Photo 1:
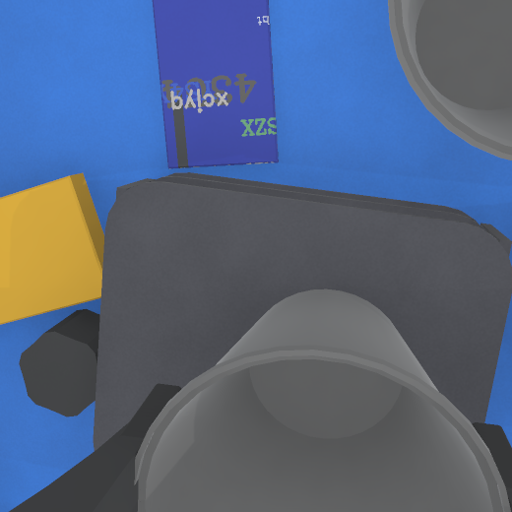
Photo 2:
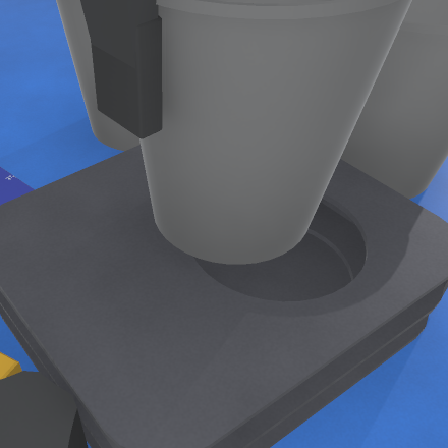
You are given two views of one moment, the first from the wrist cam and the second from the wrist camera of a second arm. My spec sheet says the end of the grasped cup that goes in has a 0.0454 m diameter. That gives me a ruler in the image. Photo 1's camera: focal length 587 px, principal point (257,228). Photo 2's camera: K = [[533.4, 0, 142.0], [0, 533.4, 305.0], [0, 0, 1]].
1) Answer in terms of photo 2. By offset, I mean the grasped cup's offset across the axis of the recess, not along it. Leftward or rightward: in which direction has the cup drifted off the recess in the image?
Leftward
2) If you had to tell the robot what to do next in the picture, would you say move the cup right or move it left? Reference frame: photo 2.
I'd say move it right.
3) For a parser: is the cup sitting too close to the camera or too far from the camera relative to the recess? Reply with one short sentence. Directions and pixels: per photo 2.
It is too far from the camera.
